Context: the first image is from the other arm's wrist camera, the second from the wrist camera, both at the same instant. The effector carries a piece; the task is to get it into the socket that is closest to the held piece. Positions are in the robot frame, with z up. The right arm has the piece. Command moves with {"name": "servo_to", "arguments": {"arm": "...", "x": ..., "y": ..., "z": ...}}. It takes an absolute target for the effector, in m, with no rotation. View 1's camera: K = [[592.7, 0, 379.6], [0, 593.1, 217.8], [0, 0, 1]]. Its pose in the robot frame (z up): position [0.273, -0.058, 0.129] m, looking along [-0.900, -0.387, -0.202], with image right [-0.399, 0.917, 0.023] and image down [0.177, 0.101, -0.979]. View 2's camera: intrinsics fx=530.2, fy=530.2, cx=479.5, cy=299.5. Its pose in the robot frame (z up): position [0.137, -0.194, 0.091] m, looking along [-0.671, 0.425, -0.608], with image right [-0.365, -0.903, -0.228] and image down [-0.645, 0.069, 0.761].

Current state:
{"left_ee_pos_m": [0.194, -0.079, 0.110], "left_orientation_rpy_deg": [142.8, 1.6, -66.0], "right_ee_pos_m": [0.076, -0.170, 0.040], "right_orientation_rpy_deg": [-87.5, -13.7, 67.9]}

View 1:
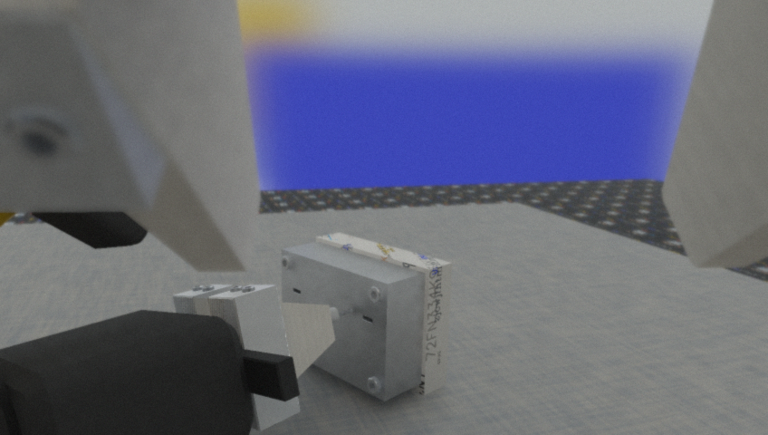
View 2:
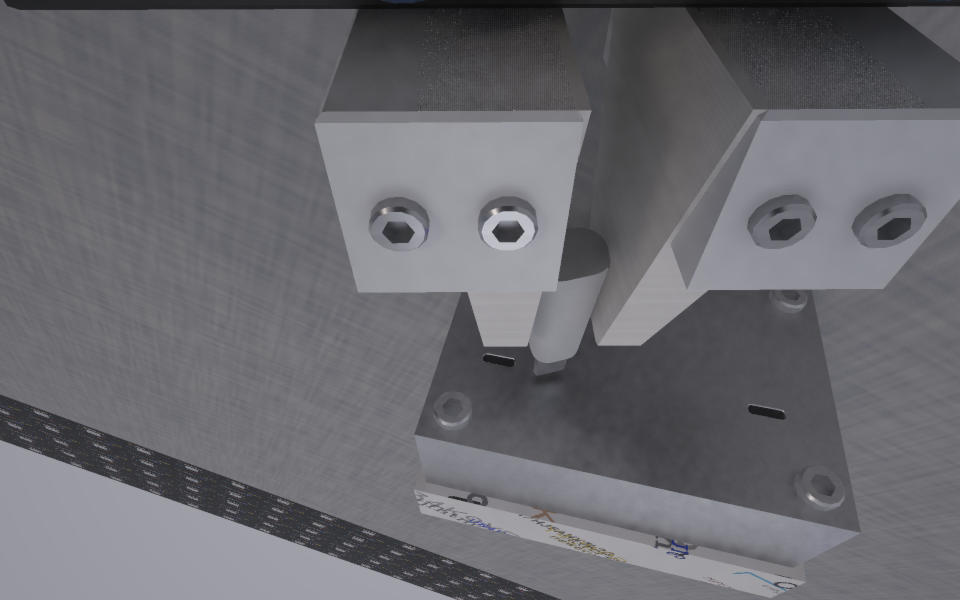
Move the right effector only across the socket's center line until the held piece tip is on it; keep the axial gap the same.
{"name": "servo_to", "arguments": {"arm": "right", "x": 0.079, "y": -0.161, "z": 0.039}}
